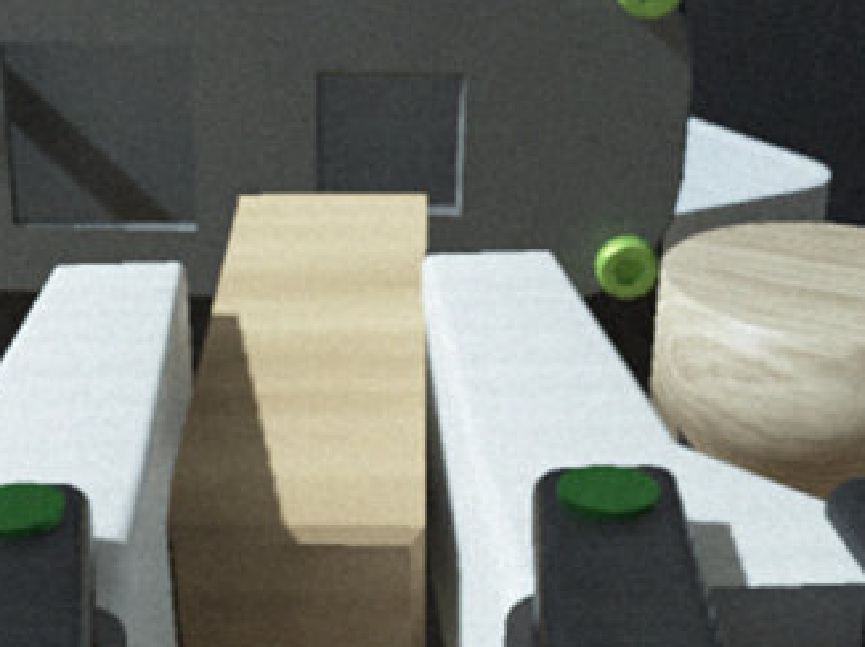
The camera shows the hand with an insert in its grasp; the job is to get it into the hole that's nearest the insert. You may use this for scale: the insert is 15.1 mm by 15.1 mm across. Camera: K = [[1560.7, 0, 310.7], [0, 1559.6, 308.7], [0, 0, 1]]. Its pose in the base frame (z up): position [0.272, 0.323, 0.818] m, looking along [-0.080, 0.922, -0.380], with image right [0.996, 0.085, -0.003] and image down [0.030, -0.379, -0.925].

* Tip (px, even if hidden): (336, 272)
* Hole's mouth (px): (389, 144)
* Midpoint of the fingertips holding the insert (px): (308, 399)
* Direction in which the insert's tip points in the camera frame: [0.07, -0.49, 0.87]
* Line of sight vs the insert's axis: 28°
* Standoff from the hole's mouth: 43.5 mm
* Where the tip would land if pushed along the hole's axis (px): (363, 131)
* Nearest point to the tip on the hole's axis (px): (369, 288)

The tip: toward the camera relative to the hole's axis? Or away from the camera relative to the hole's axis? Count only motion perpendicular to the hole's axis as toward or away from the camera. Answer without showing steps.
Toward

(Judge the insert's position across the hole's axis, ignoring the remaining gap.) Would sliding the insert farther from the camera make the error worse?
No

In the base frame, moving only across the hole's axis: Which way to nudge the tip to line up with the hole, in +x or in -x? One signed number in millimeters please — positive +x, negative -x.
2.8

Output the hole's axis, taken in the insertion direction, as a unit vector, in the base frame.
[0.00, 1.00, 0.00]

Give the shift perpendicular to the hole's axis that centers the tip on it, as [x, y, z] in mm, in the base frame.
[2.8, 0.0, -1.4]

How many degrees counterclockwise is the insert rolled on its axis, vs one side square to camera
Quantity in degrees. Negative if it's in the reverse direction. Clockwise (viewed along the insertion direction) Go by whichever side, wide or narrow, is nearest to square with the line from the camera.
7

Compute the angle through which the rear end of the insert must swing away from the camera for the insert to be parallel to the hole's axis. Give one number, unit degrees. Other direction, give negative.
-7

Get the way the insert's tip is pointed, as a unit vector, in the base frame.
[-0.02, 0.99, 0.12]

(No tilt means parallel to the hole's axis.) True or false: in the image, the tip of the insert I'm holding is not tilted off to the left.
False

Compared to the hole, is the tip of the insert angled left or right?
Left.

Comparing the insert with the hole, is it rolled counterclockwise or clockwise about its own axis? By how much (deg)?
1° counterclockwise

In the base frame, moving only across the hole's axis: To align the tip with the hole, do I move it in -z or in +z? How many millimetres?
1.4 mm -z
